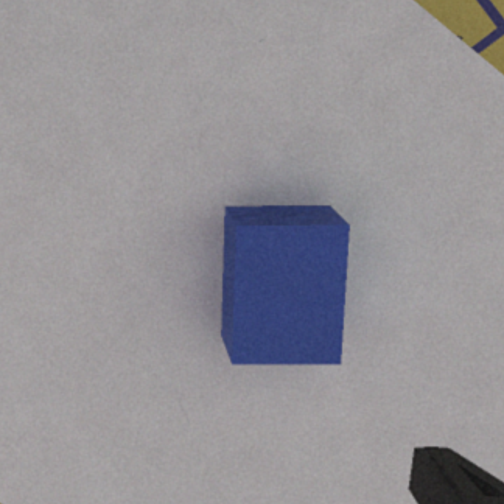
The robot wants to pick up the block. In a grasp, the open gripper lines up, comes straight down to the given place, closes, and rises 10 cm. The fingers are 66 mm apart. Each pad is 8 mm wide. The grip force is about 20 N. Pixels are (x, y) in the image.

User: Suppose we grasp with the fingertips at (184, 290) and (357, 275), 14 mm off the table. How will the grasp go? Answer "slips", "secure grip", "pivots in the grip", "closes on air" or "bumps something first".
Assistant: secure grip
